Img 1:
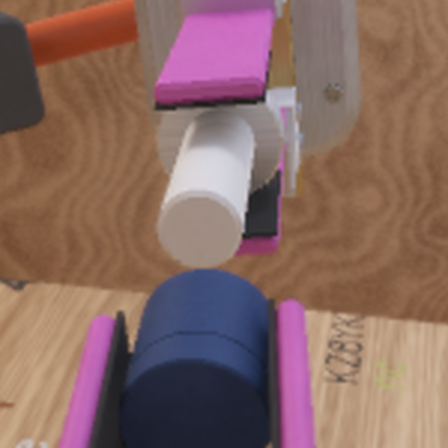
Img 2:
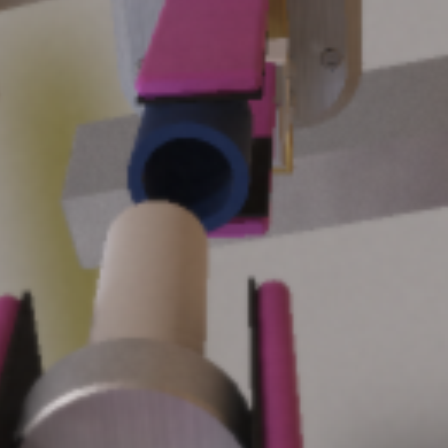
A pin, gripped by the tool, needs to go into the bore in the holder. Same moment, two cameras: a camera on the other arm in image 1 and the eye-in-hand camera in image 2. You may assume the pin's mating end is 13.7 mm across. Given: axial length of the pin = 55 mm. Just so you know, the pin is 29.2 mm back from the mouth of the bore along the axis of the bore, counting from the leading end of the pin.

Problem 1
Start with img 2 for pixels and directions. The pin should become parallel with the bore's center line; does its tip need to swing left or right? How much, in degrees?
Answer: right, 3°
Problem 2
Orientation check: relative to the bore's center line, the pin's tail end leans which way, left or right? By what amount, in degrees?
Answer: right, 3°
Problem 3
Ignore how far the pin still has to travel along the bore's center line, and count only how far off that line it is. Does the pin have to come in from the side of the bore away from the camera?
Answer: No
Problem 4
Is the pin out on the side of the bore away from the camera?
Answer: No
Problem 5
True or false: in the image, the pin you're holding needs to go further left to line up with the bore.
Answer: False
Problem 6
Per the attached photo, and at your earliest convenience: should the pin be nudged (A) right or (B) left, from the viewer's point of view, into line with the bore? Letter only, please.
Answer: A
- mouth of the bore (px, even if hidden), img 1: (208, 329)
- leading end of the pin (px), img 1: (199, 231)
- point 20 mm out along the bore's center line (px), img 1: (217, 265)
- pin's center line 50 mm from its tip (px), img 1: (220, 137)
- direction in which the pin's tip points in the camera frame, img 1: [-0.03, 0.42, -0.90]
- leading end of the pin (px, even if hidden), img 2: (157, 245)
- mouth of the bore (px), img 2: (187, 180)
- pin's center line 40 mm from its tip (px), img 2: (140, 408)
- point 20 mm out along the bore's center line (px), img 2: (177, 237)
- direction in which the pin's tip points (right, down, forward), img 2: [0.01, -0.46, 0.89]
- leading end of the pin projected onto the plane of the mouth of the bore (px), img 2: (174, 160)
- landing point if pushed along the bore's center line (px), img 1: (182, 320)
